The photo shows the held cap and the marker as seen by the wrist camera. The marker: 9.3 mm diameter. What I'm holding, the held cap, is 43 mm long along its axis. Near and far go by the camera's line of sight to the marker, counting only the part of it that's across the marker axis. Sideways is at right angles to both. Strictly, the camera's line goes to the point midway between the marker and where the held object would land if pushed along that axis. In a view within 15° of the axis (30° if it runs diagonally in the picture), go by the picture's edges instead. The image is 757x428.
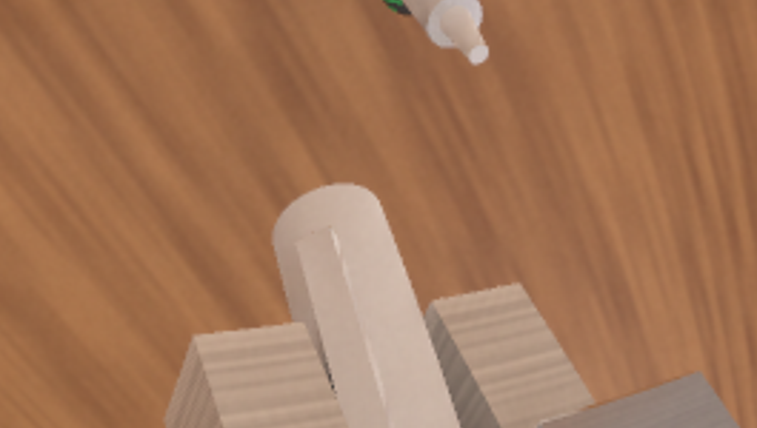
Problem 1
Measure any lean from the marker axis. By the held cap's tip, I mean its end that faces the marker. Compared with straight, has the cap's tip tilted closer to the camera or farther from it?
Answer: Closer to the camera.

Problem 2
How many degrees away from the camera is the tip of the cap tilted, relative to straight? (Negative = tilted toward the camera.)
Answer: -3.9°

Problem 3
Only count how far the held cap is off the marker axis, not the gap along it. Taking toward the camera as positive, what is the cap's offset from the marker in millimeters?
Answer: -3.7 mm
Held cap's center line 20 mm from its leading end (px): x=363, y=343
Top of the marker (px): x=478, y=54
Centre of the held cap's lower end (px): x=327, y=224
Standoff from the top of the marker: 10.2 mm
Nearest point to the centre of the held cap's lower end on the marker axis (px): x=507, y=96
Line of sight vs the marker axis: 39.2°
